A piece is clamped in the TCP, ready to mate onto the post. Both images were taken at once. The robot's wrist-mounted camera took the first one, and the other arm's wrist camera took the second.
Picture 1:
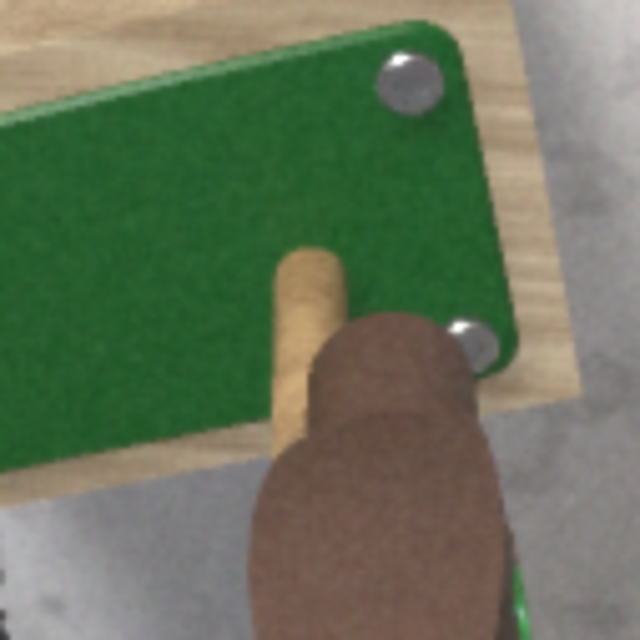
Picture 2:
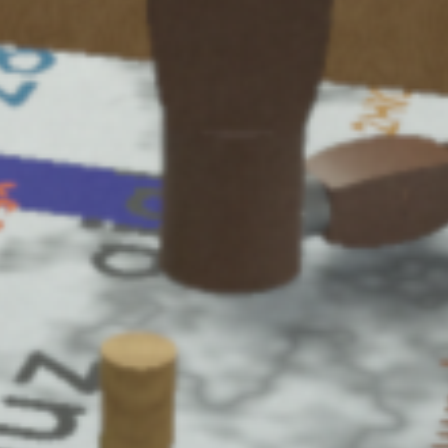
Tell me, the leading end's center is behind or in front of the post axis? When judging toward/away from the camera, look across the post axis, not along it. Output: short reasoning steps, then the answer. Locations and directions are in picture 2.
Picture 2: leading end at (230, 268), post at (139, 349)
Picture 1: leading end at (391, 385), post at (313, 461)
Let g be the gap along the axis, d the offset away from picture 2's camera, and s the offset to the right in picture 2
s ≈ 8.4 mm
In picture 2 it looks 8.0 mm out along the axis: 0.88 g + 0.47 d - 0.01 s = 8.0
In picture 1 it looks -6.2 mm out along the axis: 0.58 g - 0.8 d - 0.16 s = -6.2
Solving: g = 4.3 mm, d = 9.2 mm
Answer: Behind
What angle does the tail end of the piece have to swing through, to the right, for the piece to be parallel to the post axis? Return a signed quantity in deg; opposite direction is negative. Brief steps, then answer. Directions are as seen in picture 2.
Leading end at (230, 268)
20 mm back along its center line: (235, 70)
If it were straight, that would be at (239, 75)
The difference has a component of 3.8 px to the left
At about 10.78 px/mm, that's 3.8 / 10.78 = 0.4 mm
Its tail end leans asin(0.4 / 20) = 1° that way, so its leading end points to the right
Answer: 1
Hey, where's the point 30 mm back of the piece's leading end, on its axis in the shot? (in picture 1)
(396, 604)
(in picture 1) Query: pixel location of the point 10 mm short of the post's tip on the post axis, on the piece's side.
(313, 531)
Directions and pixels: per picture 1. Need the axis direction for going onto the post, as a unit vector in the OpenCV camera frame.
[0.02, -0.64, 0.77]
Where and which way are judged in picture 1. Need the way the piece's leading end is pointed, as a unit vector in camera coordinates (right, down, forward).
[0.05, -0.59, 0.81]
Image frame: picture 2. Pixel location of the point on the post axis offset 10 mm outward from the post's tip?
(142, 254)
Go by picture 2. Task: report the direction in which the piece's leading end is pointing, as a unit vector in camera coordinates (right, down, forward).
[0.02, 0.91, 0.42]
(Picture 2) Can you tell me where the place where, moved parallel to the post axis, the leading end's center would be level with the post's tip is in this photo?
(228, 308)
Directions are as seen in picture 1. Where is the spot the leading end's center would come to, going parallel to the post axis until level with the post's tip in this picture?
(389, 357)
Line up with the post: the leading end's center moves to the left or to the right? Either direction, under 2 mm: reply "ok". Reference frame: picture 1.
Left
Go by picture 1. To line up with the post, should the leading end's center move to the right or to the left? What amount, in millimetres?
Left, 6.9 mm
